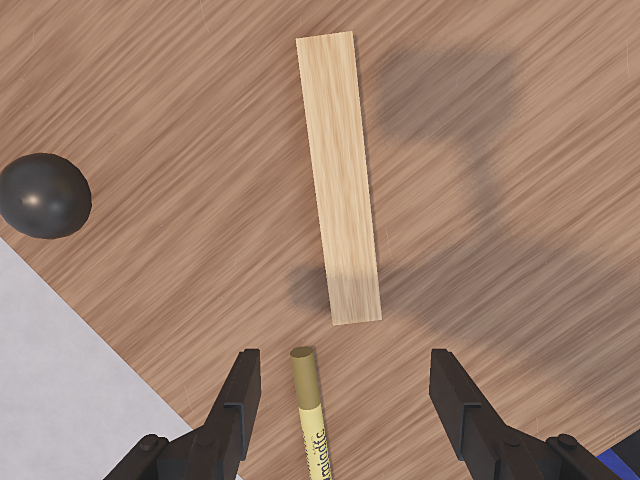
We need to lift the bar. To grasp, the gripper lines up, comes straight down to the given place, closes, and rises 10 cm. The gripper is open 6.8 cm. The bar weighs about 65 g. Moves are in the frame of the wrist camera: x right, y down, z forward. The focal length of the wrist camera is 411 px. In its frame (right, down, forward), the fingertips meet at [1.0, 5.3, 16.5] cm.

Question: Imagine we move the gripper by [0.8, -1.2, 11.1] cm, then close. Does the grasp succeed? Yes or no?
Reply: Yes

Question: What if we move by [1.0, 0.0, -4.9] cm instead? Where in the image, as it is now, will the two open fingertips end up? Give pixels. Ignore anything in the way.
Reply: [271, 427] and [512, 427]

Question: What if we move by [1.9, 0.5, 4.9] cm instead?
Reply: [311, 350] and [441, 350]

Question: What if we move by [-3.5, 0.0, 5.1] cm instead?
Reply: [207, 341] and [337, 340]

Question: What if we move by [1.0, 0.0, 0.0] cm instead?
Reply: [284, 372] and [453, 371]

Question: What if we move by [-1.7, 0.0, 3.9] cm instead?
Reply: [238, 346] and [375, 346]

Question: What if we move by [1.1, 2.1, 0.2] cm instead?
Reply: [287, 421] and [454, 421]

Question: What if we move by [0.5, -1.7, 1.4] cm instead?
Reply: [275, 322] and [431, 322]

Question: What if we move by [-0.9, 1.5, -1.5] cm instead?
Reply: [231, 427] and [417, 427]
